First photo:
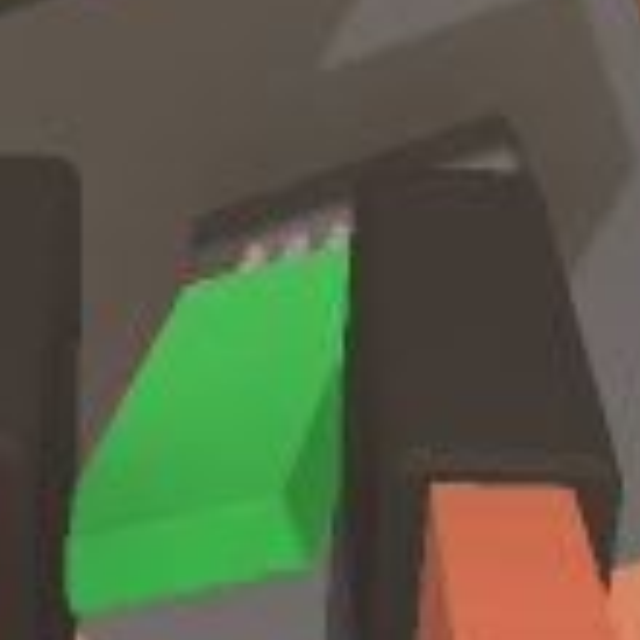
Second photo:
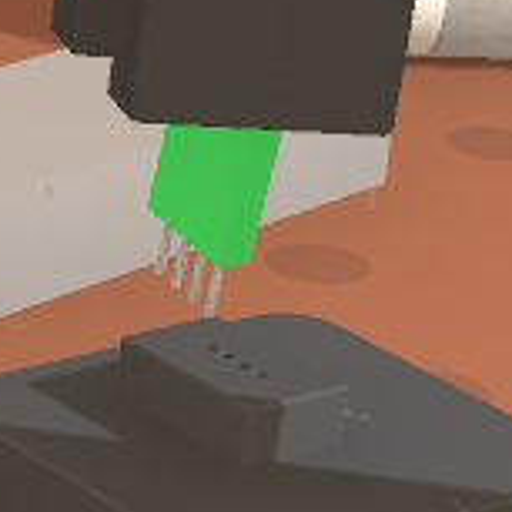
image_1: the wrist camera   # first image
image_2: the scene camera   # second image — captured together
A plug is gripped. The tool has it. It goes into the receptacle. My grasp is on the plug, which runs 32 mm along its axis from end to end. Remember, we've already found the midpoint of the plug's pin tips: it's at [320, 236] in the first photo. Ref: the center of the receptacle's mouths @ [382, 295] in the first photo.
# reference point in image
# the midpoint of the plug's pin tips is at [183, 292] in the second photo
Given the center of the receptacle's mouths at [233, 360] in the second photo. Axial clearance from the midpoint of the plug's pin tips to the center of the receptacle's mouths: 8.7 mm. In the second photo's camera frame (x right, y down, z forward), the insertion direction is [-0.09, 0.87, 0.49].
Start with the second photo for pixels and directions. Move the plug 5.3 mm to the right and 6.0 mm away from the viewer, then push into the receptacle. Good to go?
Not yet. Tilt the plug's rear end 8° to the left and 9° away from the viewer, pivoting on its leading end. Then make that move, and slide it straight in.
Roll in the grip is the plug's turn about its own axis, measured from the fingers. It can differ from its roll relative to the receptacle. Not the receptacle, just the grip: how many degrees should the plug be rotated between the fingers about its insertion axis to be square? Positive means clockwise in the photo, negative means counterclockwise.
24°
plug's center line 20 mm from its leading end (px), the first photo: [237, 420]
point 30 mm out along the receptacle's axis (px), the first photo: [401, 551]
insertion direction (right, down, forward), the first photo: [0.06, -0.39, 0.92]
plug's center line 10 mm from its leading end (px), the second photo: [206, 200]
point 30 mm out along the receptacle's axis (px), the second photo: [263, 57]
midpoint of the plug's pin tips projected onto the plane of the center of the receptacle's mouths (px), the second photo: [175, 378]
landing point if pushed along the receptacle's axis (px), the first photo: [320, 180]
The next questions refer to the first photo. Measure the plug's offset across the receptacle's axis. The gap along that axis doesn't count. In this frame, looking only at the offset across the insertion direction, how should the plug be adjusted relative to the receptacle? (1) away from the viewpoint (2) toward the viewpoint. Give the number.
1
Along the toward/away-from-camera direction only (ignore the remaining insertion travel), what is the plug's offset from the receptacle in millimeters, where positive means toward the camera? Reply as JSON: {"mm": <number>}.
{"mm": 7.3}
